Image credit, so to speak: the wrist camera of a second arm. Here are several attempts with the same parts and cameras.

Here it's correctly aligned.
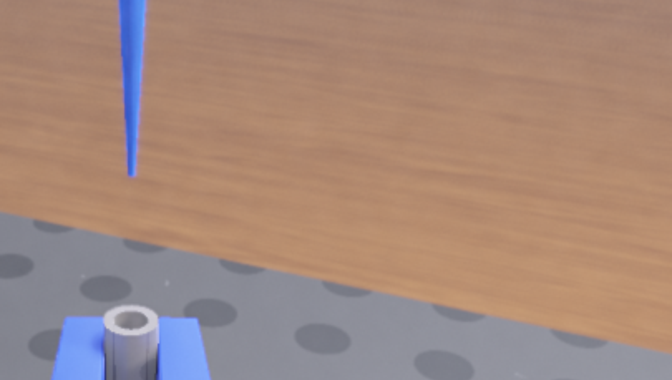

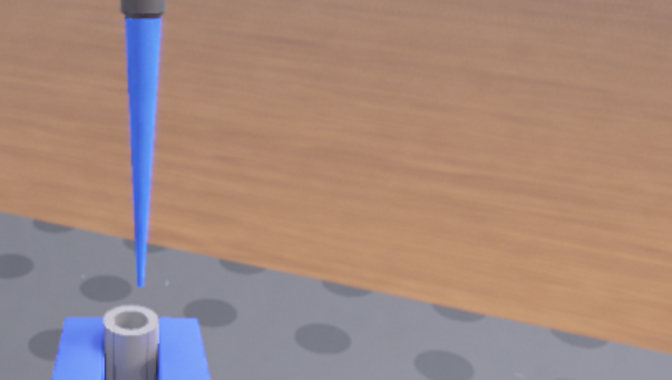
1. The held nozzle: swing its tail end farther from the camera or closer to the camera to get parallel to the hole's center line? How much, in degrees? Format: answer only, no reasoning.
Closer, 8°

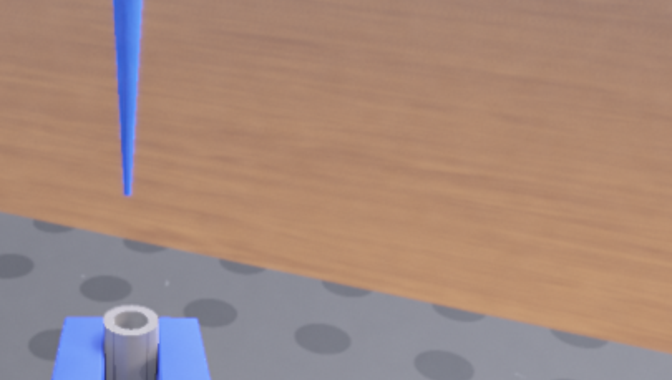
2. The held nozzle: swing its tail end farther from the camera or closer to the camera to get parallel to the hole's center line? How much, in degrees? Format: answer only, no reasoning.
0°

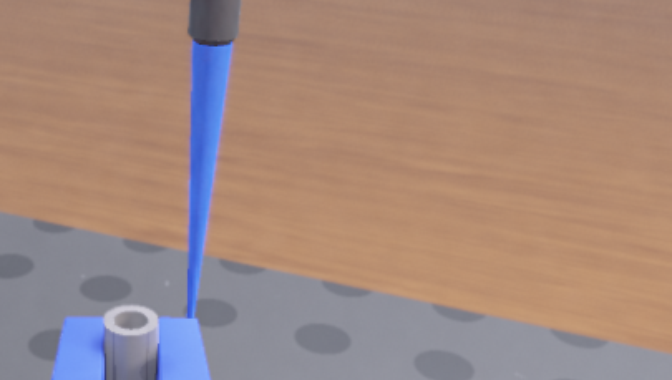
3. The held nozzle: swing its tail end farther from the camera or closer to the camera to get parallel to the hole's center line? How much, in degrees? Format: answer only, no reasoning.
Closer, 1°

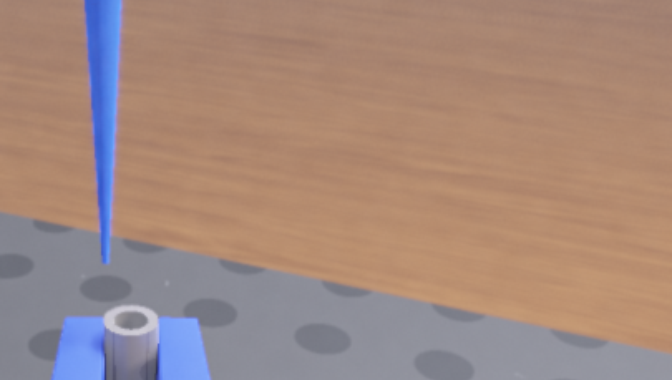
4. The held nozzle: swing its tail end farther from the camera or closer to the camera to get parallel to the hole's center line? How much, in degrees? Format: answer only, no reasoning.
Closer, 2°

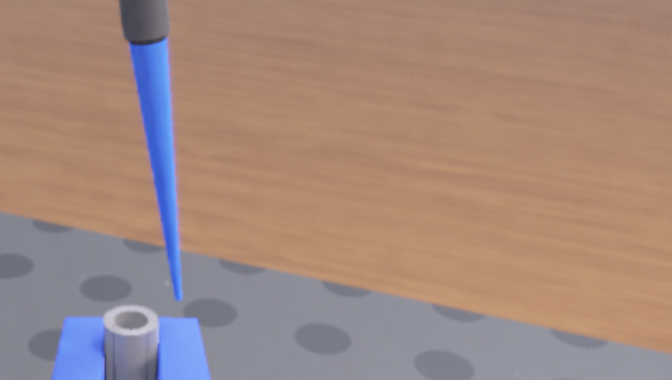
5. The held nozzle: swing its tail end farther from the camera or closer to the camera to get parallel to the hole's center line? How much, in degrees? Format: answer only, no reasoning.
0°
